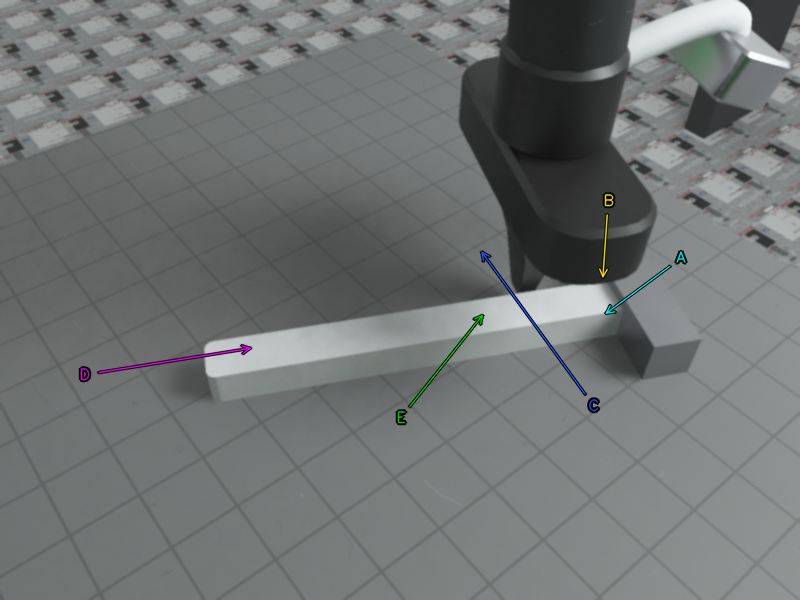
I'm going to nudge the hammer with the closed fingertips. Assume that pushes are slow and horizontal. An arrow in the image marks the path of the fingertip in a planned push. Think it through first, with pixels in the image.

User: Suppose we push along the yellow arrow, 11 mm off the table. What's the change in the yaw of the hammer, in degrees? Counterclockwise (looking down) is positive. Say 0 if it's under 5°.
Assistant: Center of mass: [610, 308]
Path: [607, 214] to [602, 276]
Looking along the push, its line passes 5 mm right of the center of mass.
Pushing on the right turns it counterclockwise.
Answer: 18
